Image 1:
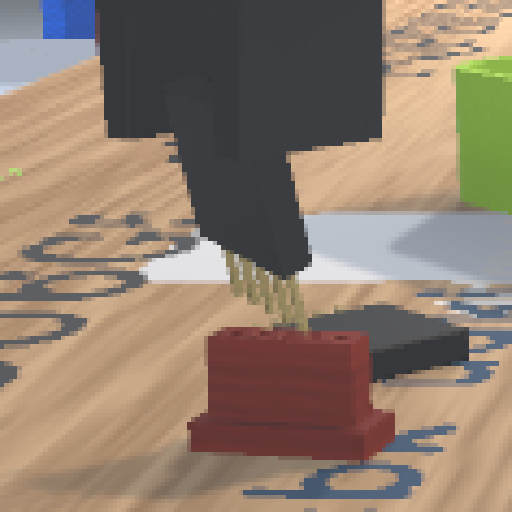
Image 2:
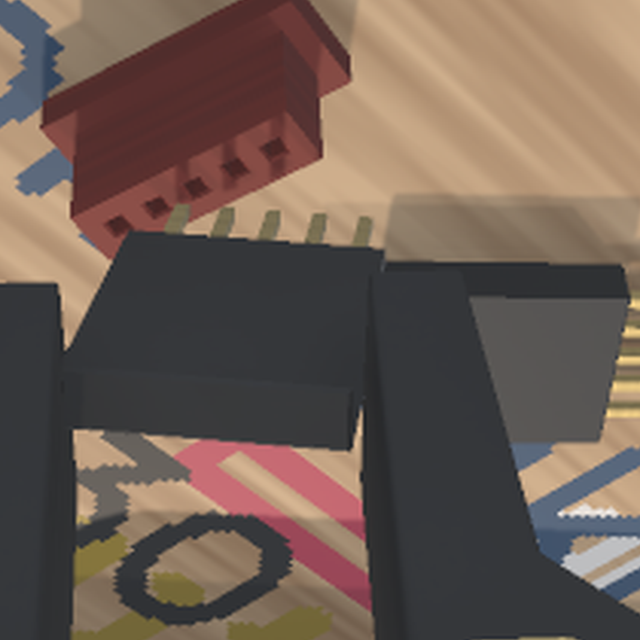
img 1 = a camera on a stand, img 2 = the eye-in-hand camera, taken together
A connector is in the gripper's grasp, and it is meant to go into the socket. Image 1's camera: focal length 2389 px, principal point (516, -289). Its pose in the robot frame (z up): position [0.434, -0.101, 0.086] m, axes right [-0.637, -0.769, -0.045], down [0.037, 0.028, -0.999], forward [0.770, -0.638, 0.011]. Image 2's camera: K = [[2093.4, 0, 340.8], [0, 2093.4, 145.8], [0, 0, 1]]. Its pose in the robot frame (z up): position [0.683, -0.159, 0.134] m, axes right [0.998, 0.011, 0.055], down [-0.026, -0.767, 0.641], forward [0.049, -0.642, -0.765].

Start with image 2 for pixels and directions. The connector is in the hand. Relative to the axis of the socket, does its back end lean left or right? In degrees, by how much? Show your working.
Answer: Tip at (274, 216)
30 mm back along its center line: (206, 405)
If it were straight, that would be at (287, 525)
The difference has a component of 78.7 px left
At about 15.72 px/mm, that's 78.7 / 15.72 = 5.0 mm
Its back end leans asin(5.0 / 30) = 10° that way, so its tip points right
Final answer: left, 10 degrees

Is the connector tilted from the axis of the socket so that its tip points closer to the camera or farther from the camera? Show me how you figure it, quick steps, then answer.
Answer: Tip at (274, 216)
30 mm back along its center line: (206, 405)
If it were straight, that would be at (287, 525)
The difference has a component of 99.1 px closer to the camera
At about 10.5 px/mm, that's 99.1 / 10.5 = 9.4 mm
Its back end leans asin(9.4 / 30) = 18° that way, so its tip points farther from the camera
Final answer: farther

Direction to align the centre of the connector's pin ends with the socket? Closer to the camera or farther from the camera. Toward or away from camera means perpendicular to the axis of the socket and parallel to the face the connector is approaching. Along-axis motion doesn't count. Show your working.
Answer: Image 2: tip at (274, 216), socket at (195, 188)
Image 1: tip at (271, 312), socket at (287, 335)
Let g be the gap along the axis, d the offset away from image 2's camera, and s the offset to the right in image 2
s ≈ 5.9 mm
In image 2 it looks 2.2 mm out along the axis: 0.66 g + 0.75 d - 0.02 s = 2.2
In image 1 it looks 2.9 mm out along the axis: 0.97 g + 0.13 d + 0.2 s = 2.9
Solving: g = 1.5 mm, d = 1.7 mm
Final answer: closer

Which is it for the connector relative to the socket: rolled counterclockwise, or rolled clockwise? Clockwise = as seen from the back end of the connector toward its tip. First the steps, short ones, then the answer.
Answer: Across its tip, its midline runs from (176, 209) to (372, 223)
Matched to the socket, that would run from (190, 257) to (359, 174)
So it's rolled about 32° clockwise
Final answer: clockwise
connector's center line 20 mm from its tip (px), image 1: (236, 173)
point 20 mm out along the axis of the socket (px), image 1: (280, 172)
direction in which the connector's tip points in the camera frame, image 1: [0.18, 0.93, 0.32]
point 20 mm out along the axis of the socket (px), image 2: (196, 380)
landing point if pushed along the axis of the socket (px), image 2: (273, 202)
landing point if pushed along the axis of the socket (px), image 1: (271, 324)
